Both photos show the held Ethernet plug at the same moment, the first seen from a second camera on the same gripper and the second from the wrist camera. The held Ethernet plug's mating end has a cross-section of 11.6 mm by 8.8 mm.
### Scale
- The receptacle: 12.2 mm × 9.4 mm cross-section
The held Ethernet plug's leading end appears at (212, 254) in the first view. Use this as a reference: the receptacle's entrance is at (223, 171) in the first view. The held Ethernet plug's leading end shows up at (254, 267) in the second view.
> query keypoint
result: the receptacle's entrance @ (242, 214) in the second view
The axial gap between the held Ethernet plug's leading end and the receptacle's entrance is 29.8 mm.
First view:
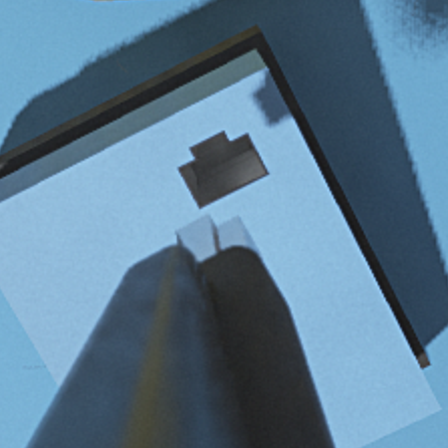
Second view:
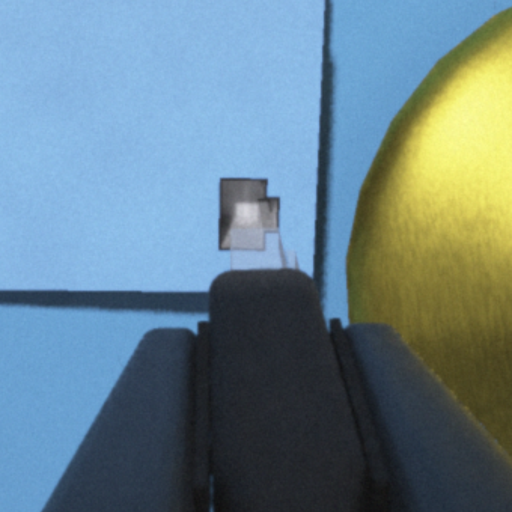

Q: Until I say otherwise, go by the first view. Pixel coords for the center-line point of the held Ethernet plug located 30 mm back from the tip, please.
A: (232, 376)
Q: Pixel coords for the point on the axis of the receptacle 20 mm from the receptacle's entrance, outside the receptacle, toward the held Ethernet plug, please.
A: (234, 215)
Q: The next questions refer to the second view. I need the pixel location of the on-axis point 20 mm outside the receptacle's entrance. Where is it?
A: (249, 265)
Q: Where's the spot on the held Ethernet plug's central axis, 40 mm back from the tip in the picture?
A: (280, 456)
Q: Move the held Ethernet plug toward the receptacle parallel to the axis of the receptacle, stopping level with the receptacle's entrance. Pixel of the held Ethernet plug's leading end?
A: (244, 191)
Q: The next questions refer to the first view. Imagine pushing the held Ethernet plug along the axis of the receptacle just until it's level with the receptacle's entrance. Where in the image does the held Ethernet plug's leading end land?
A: (200, 181)
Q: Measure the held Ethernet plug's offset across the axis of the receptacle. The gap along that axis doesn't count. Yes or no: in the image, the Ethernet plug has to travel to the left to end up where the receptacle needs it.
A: No
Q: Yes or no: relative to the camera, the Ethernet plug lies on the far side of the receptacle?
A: Yes
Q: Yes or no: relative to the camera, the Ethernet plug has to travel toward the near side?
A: Yes
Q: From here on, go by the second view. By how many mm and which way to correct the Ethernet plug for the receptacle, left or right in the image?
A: 0.8 mm left
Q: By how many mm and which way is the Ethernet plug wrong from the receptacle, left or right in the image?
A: 0.8 mm right
